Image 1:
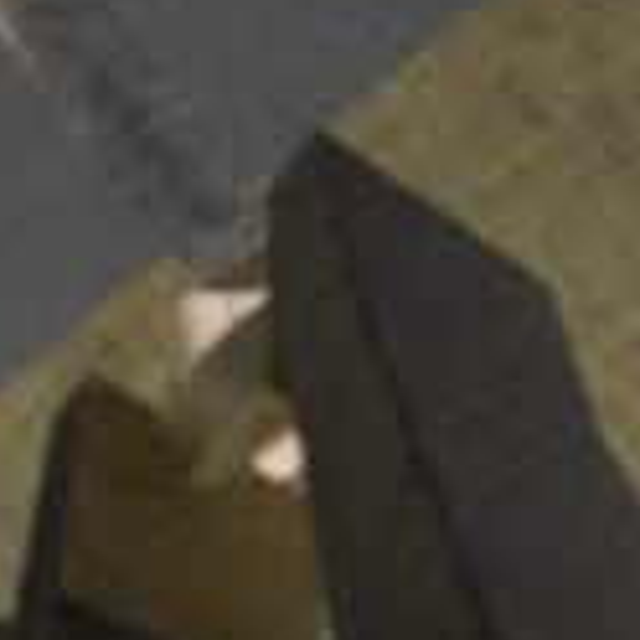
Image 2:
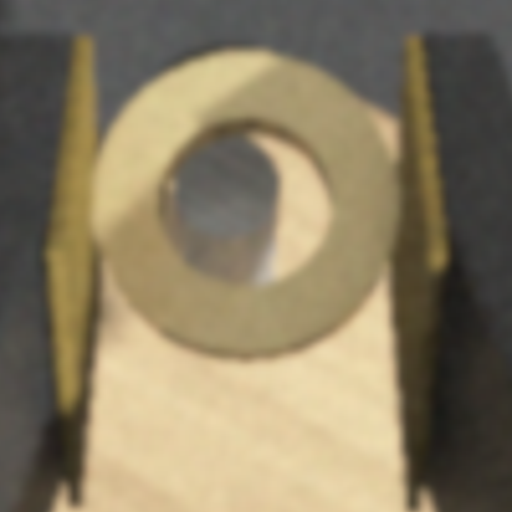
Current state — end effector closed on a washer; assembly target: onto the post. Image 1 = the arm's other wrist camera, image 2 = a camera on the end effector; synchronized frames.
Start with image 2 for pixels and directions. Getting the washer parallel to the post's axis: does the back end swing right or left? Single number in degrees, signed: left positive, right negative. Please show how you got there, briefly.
Leading end at [246, 216]
10 mm back along its center line: [242, 183]
If it were straight, that would be at [246, 187]
The difference has a component of 3.8 px left
At about 15.05 px/mm, that's 3.8 / 15.05 = 0.3 mm
Its back end leans asin(0.3 / 10) = 2° that way, so its leading end points right
Answer: -2
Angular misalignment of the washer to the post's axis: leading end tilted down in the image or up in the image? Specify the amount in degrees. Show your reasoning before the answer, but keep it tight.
Leading end at [246, 216]
10 mm back along its center line: [242, 183]
If it were straight, that would be at [246, 187]
The difference has a component of 3.6 px up in the image
At about 14.71 px/mm, that's 3.6 / 14.71 = 0.2 mm
Its back end leans asin(0.2 / 10) = 1° that way, so its leading end points down in the image
Answer: down, 1°
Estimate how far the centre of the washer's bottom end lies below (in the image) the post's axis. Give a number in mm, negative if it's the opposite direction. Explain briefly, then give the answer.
Leading end at [246, 216], post at [227, 185]
Gap along the axis ≈ 8.4 mm
Pushed straight on, it lands at [246, 237]
Its miss has a component of 52.4 px down in the image
Scale that way ≈ 12.84 px/mm
Offset = 52.4 / 12.84 = 4.1 mm
Answer: 4.1
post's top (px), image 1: [230, 240]
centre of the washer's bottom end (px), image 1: [257, 344]
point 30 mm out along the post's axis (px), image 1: [474, 549]
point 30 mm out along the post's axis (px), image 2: [223, 81]
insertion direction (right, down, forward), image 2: [0.05, 0.17, 0.98]
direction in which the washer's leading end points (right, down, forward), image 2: [0.07, 0.20, 0.98]
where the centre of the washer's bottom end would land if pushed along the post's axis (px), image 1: [190, 258]
